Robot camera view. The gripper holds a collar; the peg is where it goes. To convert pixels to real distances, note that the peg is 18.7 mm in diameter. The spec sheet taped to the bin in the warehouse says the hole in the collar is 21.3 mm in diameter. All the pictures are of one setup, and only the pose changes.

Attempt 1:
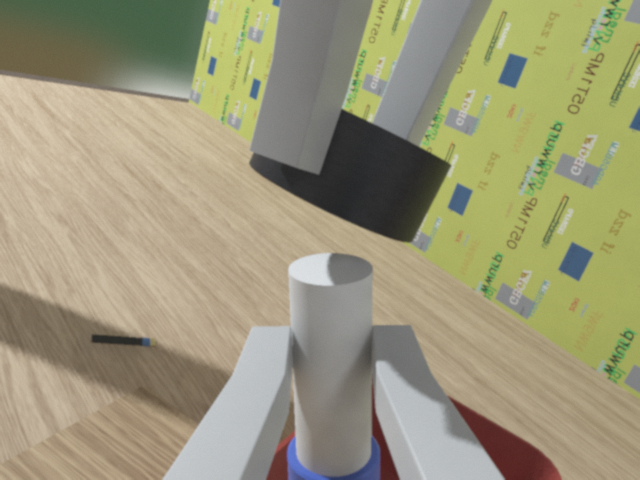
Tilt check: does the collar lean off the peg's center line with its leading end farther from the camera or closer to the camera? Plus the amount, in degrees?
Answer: Closer, 9°

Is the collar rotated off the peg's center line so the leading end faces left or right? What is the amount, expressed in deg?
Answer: Left, 27°

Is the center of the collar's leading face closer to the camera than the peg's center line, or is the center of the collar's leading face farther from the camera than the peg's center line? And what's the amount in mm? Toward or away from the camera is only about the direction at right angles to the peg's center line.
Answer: Farther, 5 mm

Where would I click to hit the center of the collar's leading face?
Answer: (331, 201)

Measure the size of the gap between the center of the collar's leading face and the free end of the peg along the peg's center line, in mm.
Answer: 14 mm

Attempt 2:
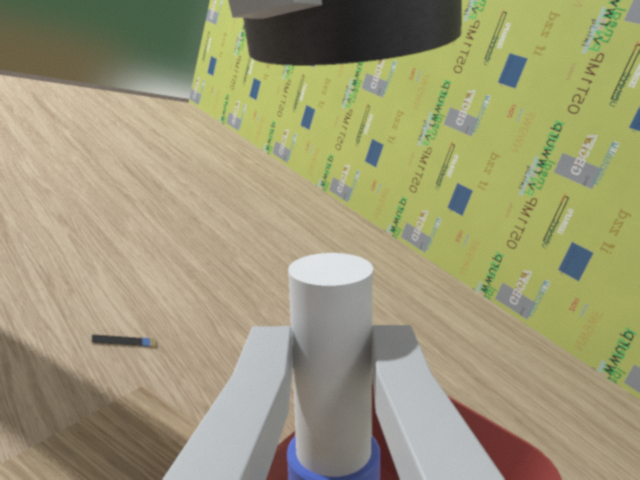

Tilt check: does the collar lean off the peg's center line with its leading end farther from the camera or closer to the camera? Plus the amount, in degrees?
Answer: Farther, 8°

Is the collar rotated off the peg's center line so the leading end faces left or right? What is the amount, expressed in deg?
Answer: Right, 4°

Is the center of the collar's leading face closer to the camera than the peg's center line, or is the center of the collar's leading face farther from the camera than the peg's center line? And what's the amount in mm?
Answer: Closer, 3 mm

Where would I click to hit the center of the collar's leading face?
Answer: (353, 42)

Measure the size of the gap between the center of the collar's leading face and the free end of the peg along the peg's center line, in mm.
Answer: 47 mm

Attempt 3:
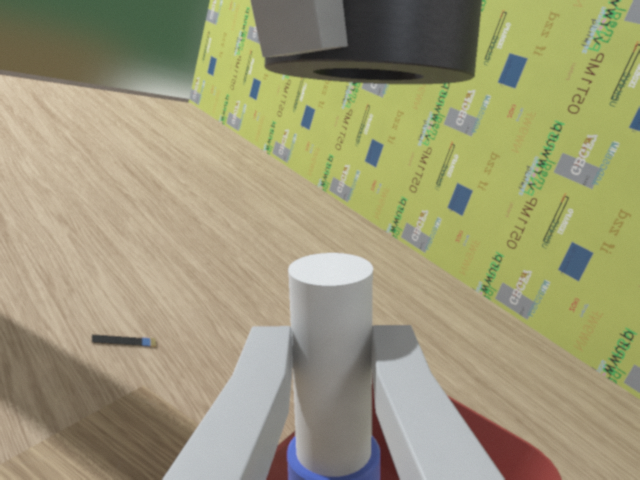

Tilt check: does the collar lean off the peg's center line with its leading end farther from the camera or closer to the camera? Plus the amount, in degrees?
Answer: Closer, 9°

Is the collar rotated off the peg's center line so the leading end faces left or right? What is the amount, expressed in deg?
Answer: Left, 4°

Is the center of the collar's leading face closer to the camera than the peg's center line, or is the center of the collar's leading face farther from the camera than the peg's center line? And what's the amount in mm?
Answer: Closer, 3 mm

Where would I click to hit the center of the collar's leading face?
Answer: (368, 74)

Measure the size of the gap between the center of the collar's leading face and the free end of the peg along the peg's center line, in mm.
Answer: 41 mm
